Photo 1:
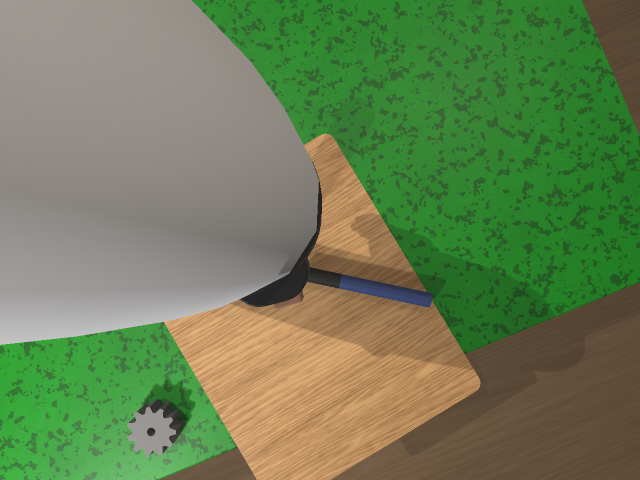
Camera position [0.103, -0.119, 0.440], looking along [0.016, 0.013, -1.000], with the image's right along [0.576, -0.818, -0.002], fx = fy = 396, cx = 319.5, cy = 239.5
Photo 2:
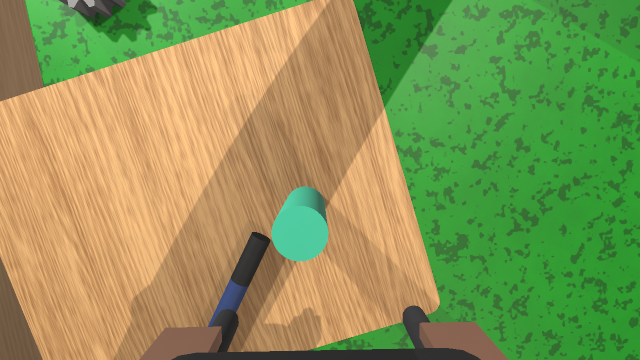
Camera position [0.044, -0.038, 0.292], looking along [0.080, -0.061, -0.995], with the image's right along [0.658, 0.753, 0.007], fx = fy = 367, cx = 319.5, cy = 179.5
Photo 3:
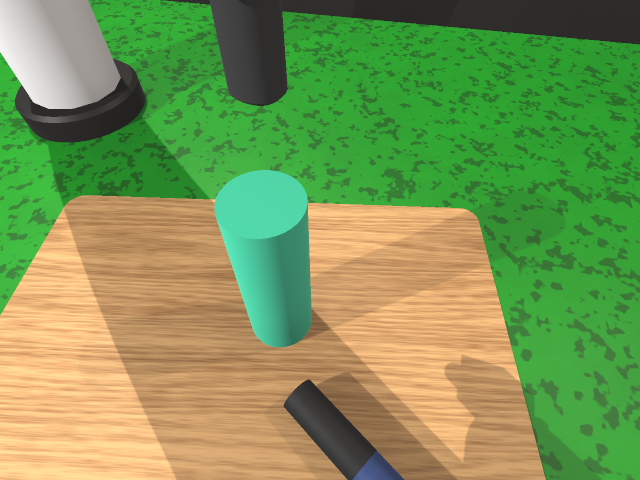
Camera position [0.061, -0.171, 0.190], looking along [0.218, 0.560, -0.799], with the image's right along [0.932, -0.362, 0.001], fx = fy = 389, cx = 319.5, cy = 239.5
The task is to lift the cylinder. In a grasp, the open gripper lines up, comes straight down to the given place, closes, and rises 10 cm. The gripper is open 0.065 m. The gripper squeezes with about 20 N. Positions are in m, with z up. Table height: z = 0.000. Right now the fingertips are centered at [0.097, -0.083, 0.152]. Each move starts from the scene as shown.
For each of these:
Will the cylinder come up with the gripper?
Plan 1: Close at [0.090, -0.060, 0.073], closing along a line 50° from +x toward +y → No.
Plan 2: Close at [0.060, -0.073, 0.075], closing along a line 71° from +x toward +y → No.
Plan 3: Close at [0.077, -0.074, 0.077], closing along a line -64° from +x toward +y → Yes.
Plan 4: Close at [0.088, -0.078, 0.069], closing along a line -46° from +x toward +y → Yes.
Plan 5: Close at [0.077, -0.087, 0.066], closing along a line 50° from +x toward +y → Yes.
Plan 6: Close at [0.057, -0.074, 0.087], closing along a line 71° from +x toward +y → No.
